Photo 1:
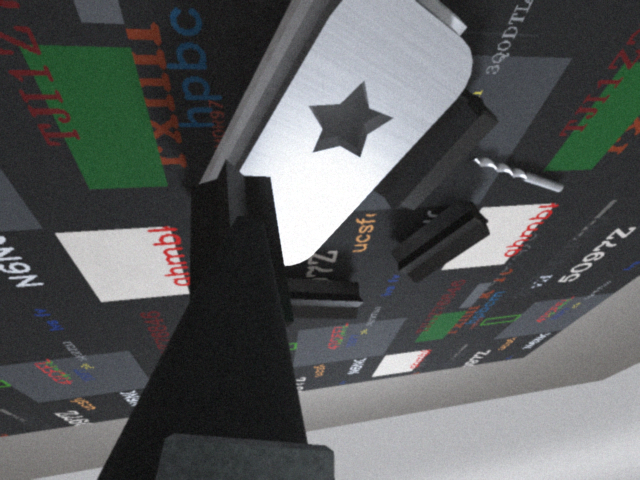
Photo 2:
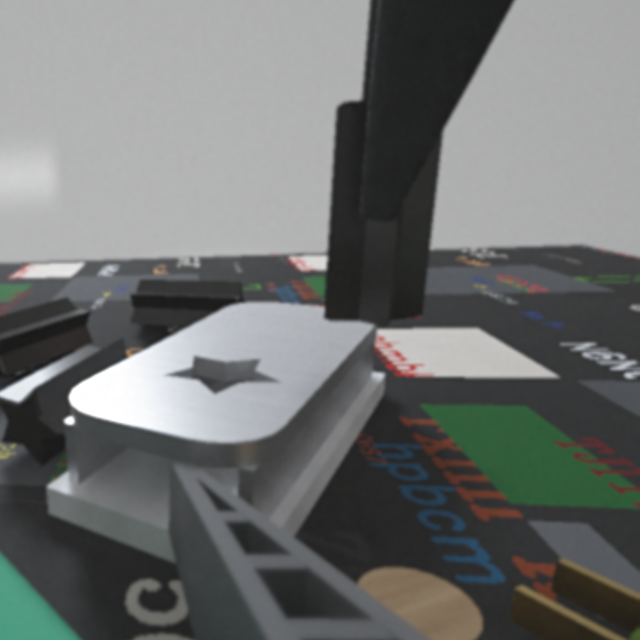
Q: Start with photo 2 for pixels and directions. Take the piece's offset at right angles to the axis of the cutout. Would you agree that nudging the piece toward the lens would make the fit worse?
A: No
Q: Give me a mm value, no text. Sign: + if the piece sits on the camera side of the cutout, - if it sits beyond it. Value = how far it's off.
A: -22.3
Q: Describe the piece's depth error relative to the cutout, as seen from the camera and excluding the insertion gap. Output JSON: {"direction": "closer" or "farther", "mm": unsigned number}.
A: {"direction": "farther", "mm": 22.3}
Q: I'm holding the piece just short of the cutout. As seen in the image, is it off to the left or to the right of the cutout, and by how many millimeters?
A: To the right, 34.4 mm
